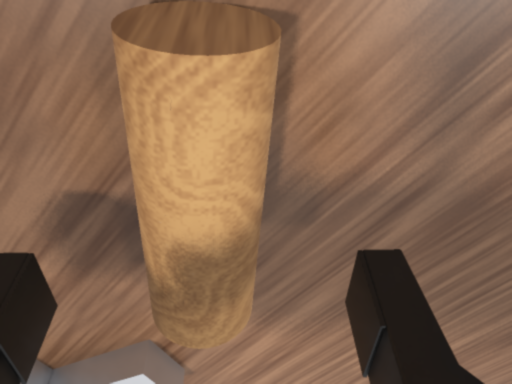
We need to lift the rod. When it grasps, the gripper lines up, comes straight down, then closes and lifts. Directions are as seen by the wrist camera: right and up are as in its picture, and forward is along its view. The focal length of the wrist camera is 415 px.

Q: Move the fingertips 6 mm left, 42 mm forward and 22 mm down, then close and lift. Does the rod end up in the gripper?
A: No.

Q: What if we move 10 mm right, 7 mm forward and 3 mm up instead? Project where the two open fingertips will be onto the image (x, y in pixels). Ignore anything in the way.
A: [97, 264] and [382, 261]
